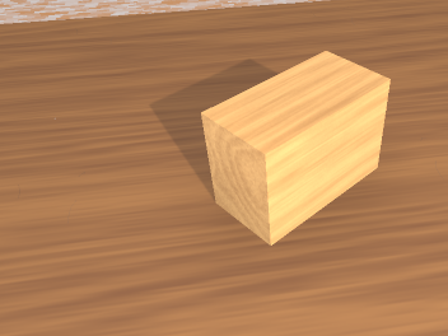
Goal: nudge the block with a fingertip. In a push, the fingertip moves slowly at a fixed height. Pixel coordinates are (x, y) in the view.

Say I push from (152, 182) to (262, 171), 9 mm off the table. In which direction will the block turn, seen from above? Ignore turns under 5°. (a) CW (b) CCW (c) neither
b
